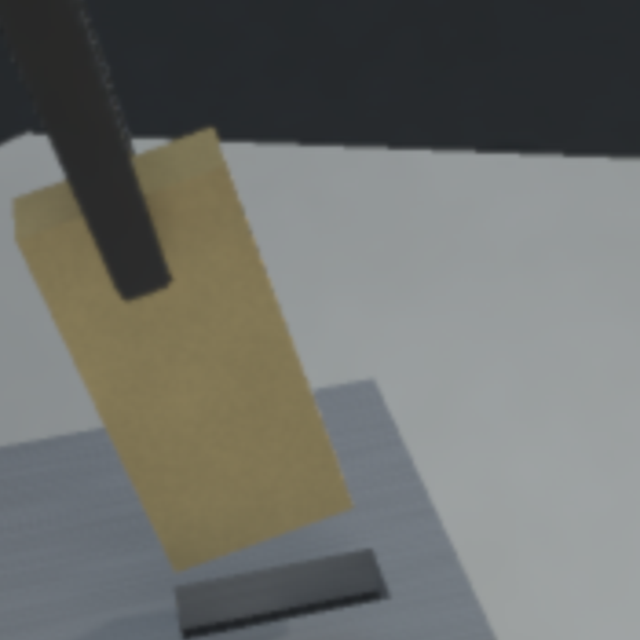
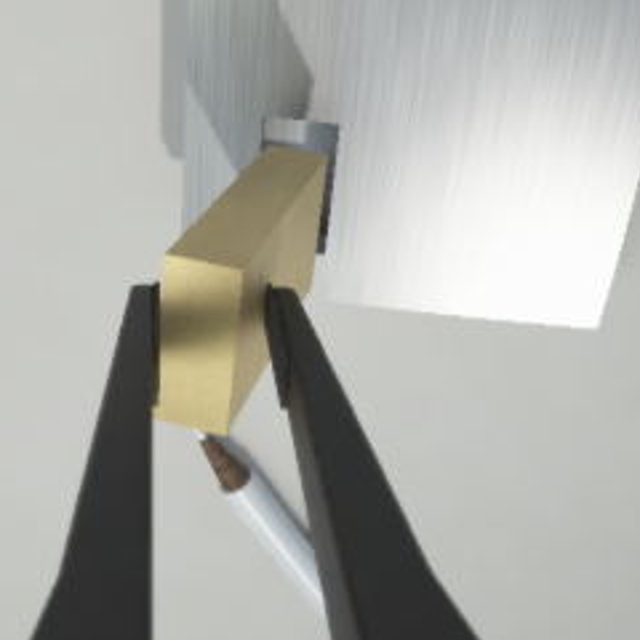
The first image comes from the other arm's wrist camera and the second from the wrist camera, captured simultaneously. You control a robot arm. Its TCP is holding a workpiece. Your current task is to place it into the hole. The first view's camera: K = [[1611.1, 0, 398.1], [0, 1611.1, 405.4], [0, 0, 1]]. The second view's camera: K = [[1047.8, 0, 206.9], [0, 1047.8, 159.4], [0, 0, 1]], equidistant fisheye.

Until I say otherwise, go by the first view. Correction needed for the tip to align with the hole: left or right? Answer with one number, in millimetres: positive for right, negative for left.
1
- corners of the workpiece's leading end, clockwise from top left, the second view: (268, 144), (328, 155), (311, 286), (254, 275)
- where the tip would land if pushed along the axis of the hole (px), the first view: (271, 593)
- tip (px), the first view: (258, 516)
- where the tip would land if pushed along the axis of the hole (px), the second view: (296, 182)
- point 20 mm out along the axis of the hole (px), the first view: (254, 438)
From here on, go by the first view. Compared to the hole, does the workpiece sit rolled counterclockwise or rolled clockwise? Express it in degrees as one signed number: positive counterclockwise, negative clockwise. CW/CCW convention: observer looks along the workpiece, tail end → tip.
0
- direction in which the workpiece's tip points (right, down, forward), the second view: [0.31, -0.28, 0.91]
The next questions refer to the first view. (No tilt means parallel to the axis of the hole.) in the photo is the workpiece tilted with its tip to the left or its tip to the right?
right
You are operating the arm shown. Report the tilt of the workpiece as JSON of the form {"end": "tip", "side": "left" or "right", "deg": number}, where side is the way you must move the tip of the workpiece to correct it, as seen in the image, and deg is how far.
{"end": "tip", "side": "left", "deg": 11}
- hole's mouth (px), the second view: (295, 188)
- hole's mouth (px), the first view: (280, 592)
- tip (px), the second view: (290, 216)
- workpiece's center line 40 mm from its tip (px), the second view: (207, 332)
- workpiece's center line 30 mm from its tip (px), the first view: (167, 301)
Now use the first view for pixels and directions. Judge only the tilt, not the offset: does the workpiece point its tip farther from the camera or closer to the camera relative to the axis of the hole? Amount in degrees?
farther, 10°
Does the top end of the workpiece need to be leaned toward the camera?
No
